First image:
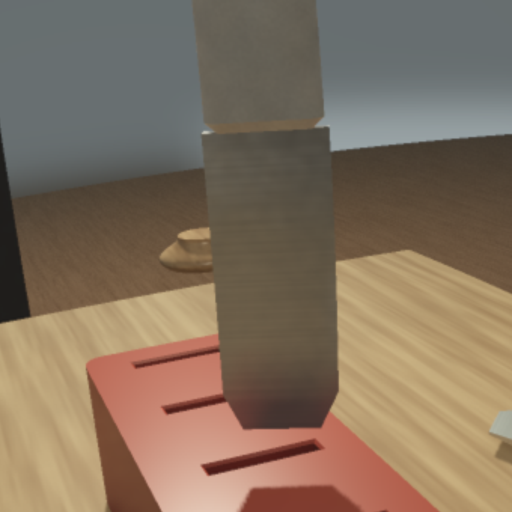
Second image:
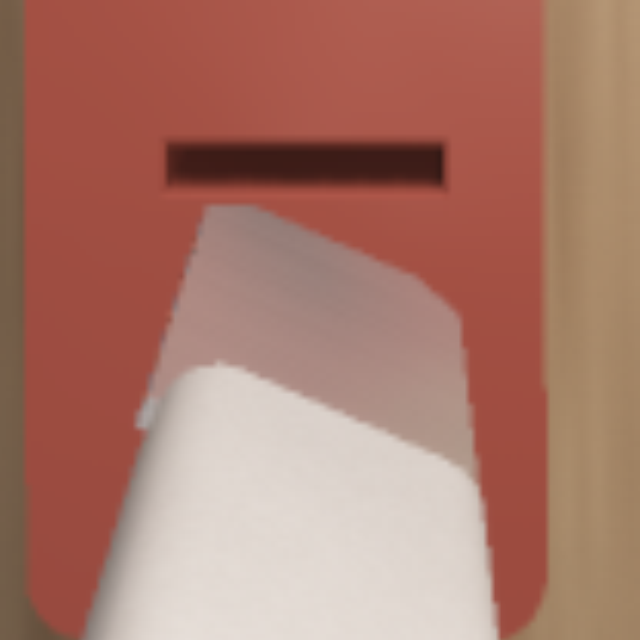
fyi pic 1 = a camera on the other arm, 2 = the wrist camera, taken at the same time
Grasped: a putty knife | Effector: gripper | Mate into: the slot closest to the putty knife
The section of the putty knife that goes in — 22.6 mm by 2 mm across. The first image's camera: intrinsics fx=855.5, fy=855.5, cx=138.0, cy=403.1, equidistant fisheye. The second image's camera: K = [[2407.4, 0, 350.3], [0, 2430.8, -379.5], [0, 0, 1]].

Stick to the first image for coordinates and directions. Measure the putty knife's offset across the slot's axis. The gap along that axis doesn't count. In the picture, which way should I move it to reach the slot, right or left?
left
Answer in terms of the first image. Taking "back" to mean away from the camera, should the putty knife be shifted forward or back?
back
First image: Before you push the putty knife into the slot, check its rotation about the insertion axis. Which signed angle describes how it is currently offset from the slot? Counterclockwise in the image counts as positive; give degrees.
-24°
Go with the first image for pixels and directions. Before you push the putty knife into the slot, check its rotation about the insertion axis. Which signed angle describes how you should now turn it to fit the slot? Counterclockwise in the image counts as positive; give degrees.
+24°
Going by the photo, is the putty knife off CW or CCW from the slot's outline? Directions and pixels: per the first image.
It's off 24° CW.
